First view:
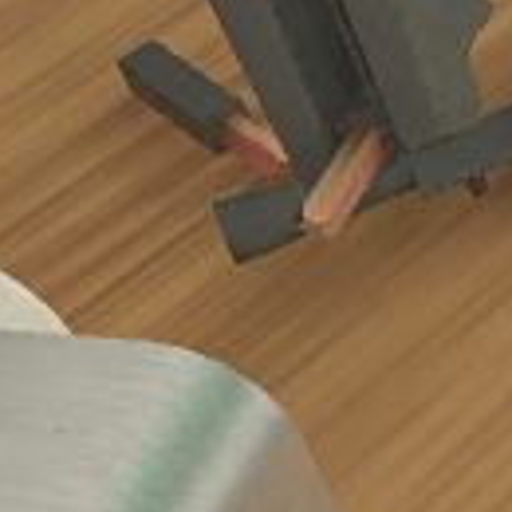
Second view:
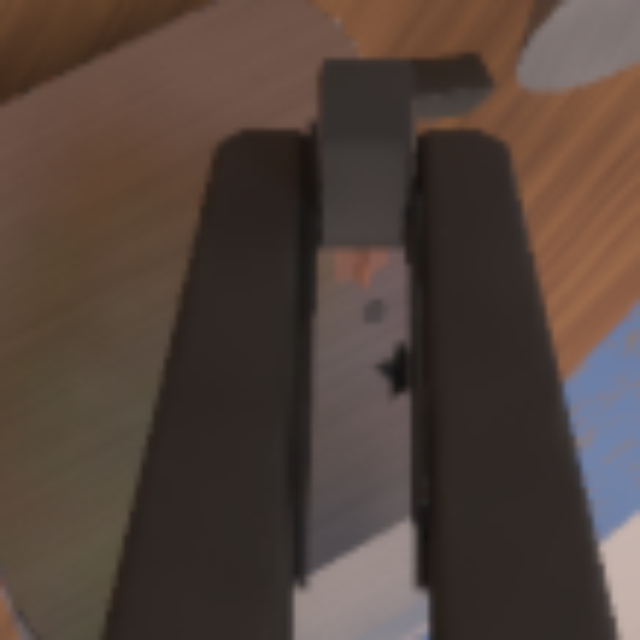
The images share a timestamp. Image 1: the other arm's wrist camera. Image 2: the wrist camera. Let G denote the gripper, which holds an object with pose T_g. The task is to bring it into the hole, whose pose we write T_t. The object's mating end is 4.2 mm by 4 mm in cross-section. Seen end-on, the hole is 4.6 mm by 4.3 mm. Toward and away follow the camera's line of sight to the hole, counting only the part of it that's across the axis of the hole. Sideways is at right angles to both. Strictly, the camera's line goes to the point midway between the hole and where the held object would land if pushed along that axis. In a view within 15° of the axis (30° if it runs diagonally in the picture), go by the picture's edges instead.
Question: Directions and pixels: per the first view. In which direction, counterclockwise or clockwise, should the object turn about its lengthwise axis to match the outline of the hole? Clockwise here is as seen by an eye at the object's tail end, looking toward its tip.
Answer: counterclockwise
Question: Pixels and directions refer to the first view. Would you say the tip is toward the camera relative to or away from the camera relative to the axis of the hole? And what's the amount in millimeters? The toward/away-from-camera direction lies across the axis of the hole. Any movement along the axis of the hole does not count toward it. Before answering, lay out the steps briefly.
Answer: The first view: tip at (311, 227), hole at (201, 429)
The second view: tip at (357, 267), hole at (404, 371)
Let g be the gap along the axis, d the offset away from the first view's camera, and s the offset to the right in the first view
s ≈ -1.1 mm
In the first view it looks 20.6 mm out along the axis: 0.84 g - 0.53 d = 20.6
In the second view it looks -4.2 mm across the axis (right is positive): -0.96 d + 0.29 s = -4.2
Solving: g = 27.1 mm, d = 4.0 mm
Answer: away, 4.0 mm
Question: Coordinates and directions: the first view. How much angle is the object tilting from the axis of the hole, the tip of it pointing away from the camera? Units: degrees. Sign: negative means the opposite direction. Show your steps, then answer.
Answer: Tip at (311, 227)
30 mm back along its center line: (440, 27)
If it were straight, that would be at (437, 27)
The difference has a component of 1.7 px toward the camera
At about 6.81 px/mm, that's 1.7 / 6.81 = 0.2 mm
Its tail end leans asin(0.2 / 30) = 0° that way
Answer: 0
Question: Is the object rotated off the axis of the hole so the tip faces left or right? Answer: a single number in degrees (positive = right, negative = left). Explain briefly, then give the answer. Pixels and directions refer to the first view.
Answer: Tip at (311, 227)
30 mm back along its center line: (440, 27)
If it were straight, that would be at (437, 27)
The difference has a component of 2.7 px right
At about 10.26 px/mm, that's 2.7 / 10.26 = 0.3 mm
Its tail end leans asin(0.3 / 30) = 1° that way, so its tip points left
Answer: -1
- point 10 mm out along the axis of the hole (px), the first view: (254, 343)
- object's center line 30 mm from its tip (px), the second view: (365, 125)
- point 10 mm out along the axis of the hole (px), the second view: (407, 338)
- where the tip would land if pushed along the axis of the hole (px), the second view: (355, 363)
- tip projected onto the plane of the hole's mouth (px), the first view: (174, 445)
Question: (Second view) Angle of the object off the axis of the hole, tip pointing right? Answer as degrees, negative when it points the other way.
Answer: -1
